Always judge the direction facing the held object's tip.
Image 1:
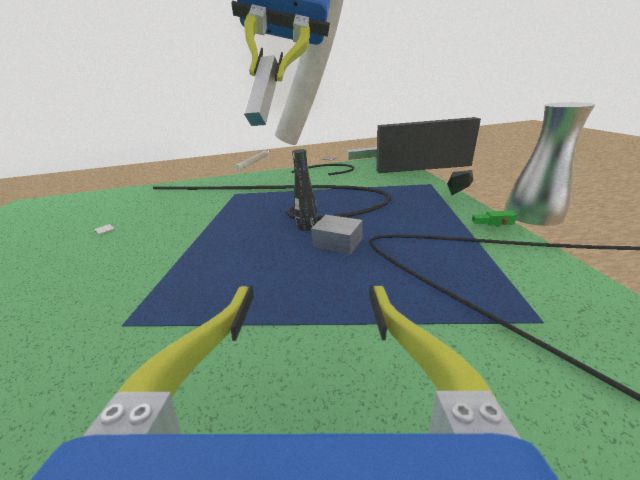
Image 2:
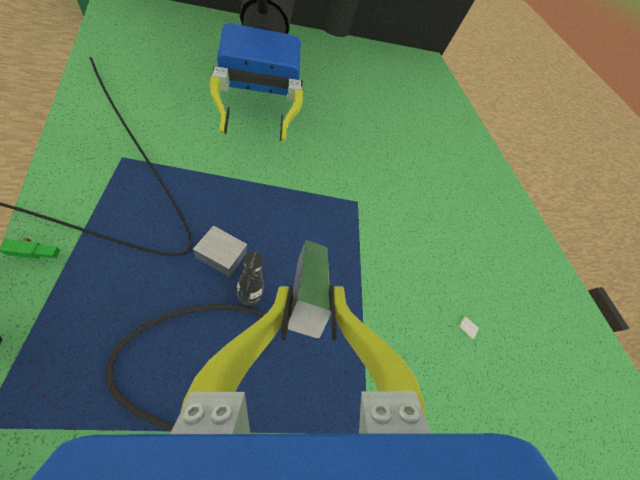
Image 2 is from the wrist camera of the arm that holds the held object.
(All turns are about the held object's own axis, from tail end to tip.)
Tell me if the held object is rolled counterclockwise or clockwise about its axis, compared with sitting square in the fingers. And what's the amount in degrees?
counterclockwise, 21.3°
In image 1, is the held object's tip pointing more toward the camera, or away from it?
toward
